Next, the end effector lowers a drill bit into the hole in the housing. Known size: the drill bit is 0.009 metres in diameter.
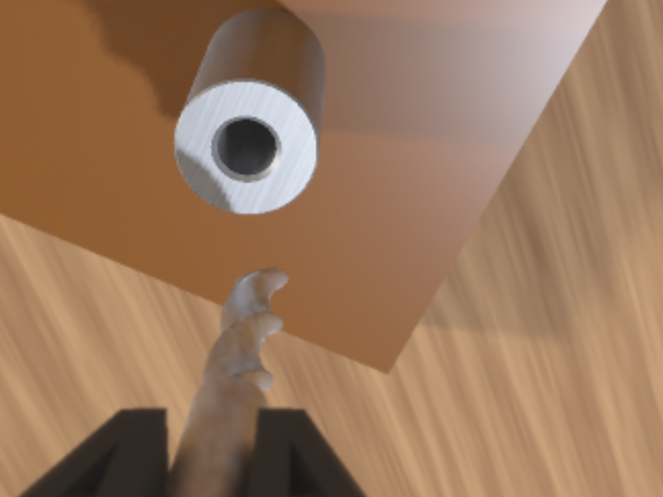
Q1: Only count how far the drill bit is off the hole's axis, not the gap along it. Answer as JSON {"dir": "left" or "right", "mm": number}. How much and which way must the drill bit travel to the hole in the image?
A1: {"dir": "left", "mm": 6.2}
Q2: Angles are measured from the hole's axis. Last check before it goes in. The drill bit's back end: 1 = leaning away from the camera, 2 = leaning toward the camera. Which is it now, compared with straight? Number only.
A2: 2
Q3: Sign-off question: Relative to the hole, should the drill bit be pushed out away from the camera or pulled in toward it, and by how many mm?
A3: In toward the camera, 20.3 mm
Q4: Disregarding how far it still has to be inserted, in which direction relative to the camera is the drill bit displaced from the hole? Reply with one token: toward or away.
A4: away
